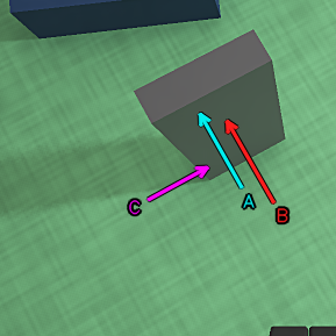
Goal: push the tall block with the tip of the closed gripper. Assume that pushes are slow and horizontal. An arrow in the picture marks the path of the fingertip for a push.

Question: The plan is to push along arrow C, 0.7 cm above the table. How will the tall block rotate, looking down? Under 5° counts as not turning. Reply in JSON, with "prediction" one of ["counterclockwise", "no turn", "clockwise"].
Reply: {"prediction": "no turn"}

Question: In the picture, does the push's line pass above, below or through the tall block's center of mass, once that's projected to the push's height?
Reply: Through it

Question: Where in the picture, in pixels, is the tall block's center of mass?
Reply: [227, 120]

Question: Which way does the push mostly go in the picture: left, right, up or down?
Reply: right
